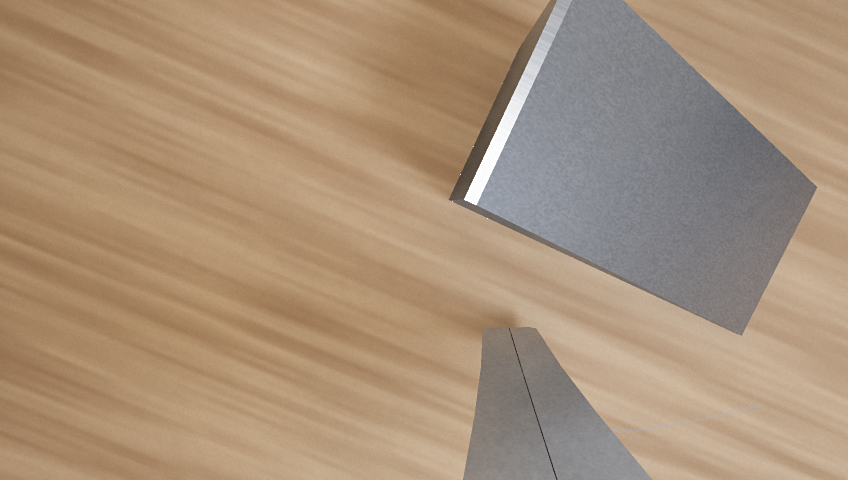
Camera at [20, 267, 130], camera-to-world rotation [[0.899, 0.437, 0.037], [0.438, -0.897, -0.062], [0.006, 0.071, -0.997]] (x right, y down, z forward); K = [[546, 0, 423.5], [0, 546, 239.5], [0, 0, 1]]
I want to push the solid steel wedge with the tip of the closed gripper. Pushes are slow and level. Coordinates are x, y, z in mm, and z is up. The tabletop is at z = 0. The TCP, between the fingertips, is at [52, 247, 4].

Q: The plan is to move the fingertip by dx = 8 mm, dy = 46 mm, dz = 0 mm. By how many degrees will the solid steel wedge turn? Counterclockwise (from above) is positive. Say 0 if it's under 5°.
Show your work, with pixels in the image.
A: The push goes from [507, 337] to [631, 174].
In the image, it goes mostly up.
The center of mass is at [609, 169]. Projected to the push's height, it's at [592, 172].
The push's line passes right of the center of mass.
Pushing up, right of the center of mass, turns it counterclockwise.
Answer: 33

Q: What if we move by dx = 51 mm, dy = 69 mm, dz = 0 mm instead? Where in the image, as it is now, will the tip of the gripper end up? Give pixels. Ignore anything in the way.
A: [839, 165]

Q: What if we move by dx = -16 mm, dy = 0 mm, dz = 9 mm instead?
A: [449, 316]

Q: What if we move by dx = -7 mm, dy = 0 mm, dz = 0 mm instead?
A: [482, 324]
